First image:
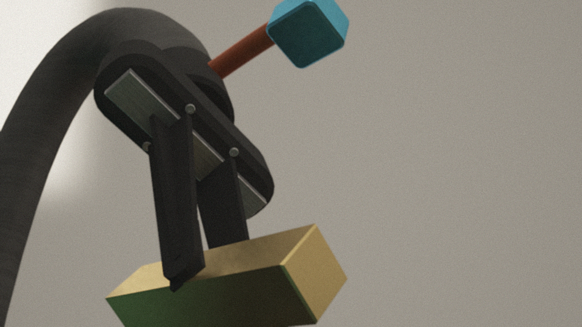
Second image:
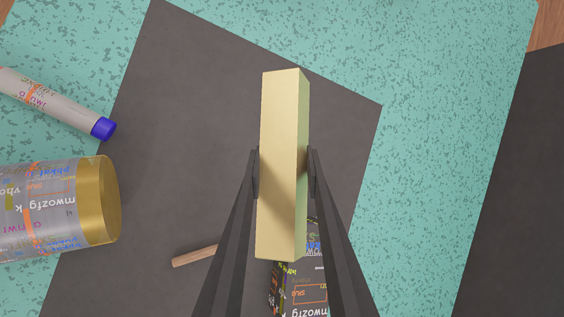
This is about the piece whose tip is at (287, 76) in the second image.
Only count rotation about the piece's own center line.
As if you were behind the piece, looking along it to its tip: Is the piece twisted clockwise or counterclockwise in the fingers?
counterclockwise

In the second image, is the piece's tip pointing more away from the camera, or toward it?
away

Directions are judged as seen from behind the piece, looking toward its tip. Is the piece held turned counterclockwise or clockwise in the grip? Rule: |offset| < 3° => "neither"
counterclockwise
